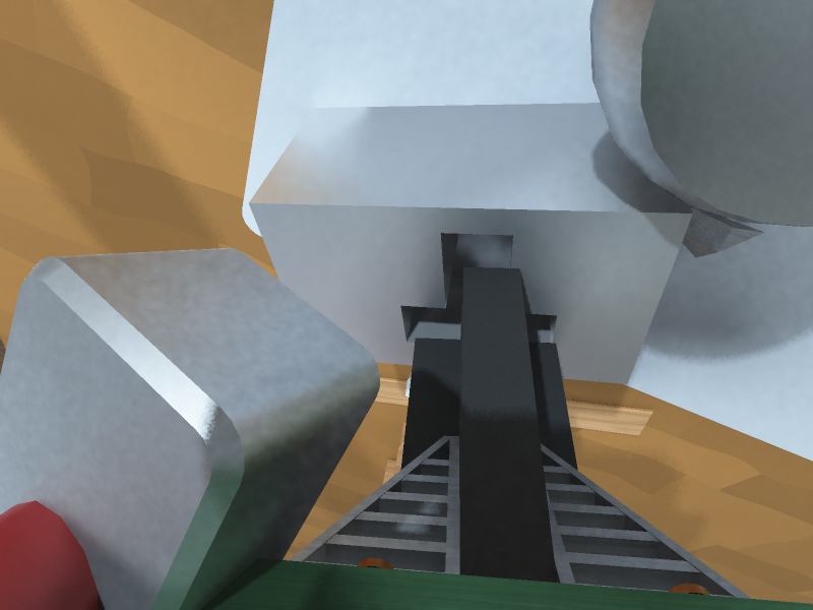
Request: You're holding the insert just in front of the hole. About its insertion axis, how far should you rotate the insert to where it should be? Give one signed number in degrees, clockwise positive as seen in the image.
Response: -3°
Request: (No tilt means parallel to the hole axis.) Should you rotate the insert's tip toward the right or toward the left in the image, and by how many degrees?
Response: Toward the right, 5°
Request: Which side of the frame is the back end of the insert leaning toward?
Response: Right
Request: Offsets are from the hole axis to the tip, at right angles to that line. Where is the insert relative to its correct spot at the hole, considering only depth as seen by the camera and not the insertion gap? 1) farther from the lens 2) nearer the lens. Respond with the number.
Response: 1
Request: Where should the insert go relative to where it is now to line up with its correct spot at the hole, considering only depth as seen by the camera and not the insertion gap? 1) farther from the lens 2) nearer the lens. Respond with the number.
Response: 2
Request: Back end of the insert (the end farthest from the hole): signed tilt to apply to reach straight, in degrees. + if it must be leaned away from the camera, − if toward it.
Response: 3°
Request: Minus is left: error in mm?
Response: 3.4 mm
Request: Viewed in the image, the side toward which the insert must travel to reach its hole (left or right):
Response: Left
